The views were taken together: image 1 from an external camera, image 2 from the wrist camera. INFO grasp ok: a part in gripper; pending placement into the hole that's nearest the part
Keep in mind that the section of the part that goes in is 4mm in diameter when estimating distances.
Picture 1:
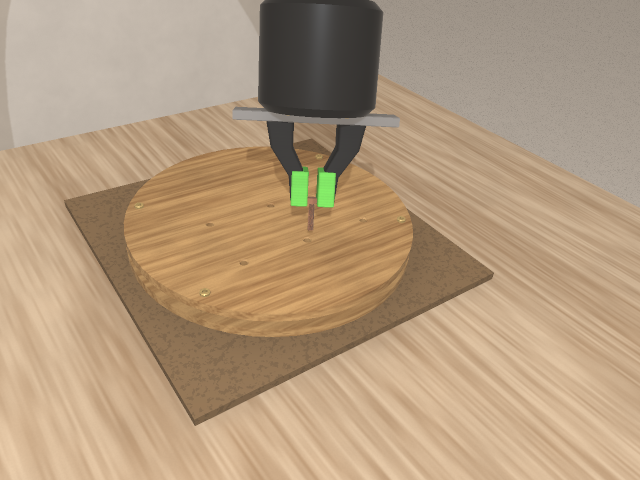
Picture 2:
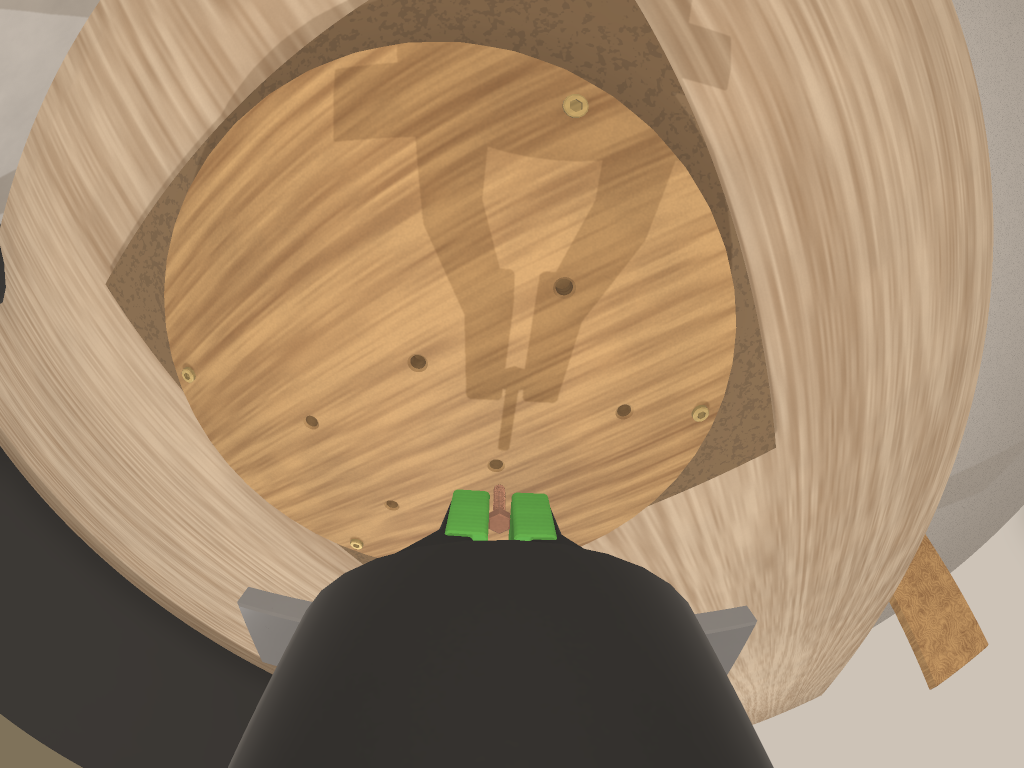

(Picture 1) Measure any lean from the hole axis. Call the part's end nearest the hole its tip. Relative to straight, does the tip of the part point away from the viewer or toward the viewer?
toward
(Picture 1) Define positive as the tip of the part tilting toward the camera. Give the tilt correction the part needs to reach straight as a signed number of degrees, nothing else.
-19
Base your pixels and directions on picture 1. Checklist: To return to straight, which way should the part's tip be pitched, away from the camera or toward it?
The tip should be pitched 19° away from the camera.
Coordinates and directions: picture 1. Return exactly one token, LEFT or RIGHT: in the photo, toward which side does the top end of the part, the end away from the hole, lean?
LEFT
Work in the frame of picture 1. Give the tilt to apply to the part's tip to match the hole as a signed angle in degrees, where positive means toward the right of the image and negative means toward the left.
-2°
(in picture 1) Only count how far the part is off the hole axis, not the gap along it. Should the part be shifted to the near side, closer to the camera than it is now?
No
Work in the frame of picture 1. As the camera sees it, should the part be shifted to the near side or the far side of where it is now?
the far side
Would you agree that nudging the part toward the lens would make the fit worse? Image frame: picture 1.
Yes
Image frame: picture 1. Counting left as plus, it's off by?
-1.5 mm
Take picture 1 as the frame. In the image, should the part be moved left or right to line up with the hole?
Left
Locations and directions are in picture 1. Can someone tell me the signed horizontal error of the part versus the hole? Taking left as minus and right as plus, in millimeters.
+1.5 mm
